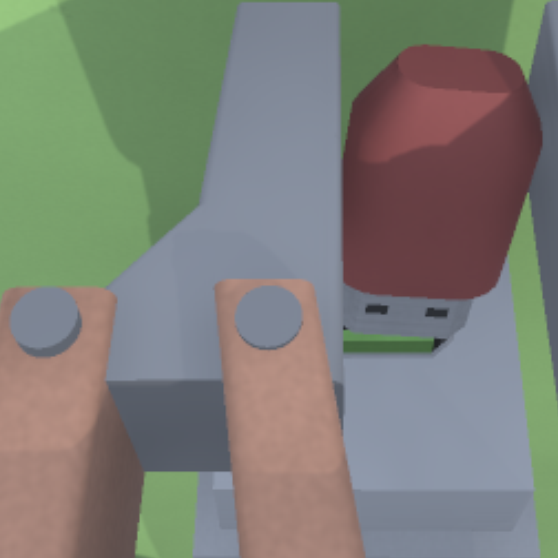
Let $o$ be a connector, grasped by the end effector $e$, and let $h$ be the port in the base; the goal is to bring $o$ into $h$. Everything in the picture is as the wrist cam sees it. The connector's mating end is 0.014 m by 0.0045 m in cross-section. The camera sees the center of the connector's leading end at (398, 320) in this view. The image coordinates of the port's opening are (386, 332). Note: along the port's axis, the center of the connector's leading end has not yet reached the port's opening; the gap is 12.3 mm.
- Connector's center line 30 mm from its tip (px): (452, 102)
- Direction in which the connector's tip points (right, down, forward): [-0.12, 0.77, 0.63]
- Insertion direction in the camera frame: [-0.03, 0.61, 0.79]
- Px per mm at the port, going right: 8.6
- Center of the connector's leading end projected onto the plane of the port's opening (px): (390, 367)
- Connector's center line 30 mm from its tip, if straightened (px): (426, 161)
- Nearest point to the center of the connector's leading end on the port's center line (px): (394, 283)

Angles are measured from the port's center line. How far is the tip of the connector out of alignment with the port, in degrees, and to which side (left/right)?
3 degrees, left

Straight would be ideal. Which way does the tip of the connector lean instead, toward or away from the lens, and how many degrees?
Toward the lens, 14°

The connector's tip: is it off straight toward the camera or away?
Toward, by 14°.

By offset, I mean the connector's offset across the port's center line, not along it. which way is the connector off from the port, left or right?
right

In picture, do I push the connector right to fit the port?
No

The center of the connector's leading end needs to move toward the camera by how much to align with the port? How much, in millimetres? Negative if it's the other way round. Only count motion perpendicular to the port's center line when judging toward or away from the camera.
-4.1

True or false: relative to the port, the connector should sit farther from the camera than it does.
True
